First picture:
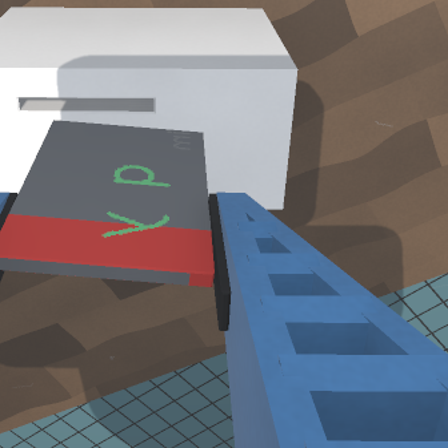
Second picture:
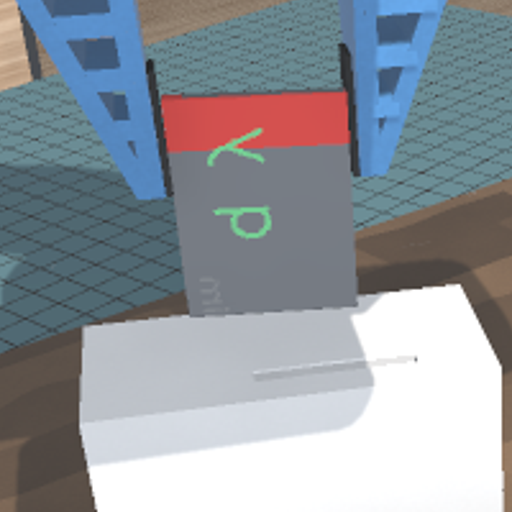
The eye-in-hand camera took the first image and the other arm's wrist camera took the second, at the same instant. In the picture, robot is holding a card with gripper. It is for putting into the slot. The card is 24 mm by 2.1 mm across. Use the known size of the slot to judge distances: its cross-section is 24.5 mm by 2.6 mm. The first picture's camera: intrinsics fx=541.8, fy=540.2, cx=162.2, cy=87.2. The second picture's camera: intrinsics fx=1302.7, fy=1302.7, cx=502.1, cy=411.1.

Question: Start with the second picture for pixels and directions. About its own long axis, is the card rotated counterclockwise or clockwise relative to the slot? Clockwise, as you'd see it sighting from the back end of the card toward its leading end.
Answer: Clockwise
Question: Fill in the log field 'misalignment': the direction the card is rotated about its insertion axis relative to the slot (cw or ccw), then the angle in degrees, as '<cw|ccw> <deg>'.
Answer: cw 4.5
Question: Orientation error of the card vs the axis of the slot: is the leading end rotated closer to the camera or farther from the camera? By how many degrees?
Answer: 0.0°
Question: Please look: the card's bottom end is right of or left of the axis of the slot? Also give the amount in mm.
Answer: Left, 8 mm
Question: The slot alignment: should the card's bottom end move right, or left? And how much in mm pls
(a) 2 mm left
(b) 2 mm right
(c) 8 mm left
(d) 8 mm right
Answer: d
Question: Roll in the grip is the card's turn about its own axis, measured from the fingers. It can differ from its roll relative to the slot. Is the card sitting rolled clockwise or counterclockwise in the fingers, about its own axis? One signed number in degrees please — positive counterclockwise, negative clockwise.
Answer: -4.5
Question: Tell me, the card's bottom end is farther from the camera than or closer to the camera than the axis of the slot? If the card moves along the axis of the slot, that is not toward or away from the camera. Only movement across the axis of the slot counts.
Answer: Closer
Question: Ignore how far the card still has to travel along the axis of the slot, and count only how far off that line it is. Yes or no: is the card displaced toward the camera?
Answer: Yes
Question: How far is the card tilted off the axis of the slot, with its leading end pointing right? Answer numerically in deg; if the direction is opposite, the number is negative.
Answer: -0.7
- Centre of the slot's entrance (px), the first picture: (86, 105)
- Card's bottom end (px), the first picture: (128, 131)
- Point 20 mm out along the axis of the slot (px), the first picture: (66, 163)
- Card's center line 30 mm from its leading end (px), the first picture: (104, 259)
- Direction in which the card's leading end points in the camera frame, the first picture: [0.03, -0.40, 0.92]
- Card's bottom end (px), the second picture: (274, 309)
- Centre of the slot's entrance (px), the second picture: (336, 366)
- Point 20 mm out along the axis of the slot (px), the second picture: (327, 244)
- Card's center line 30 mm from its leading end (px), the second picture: (256, 107)
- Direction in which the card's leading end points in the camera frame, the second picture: [-0.01, 0.85, 0.53]
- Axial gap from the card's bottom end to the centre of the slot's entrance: 11 mm
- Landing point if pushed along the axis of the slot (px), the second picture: (281, 375)
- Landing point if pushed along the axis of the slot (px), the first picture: (132, 102)
